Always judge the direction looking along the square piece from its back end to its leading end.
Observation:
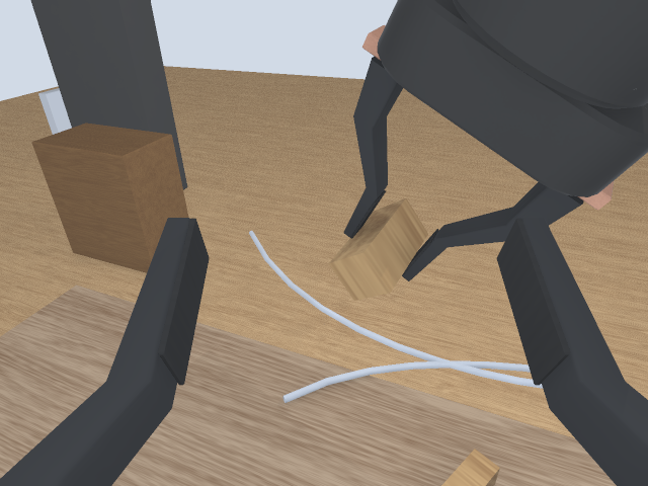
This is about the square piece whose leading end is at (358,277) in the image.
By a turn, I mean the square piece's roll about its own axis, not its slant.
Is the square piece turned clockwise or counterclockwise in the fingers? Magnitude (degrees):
27° counterclockwise
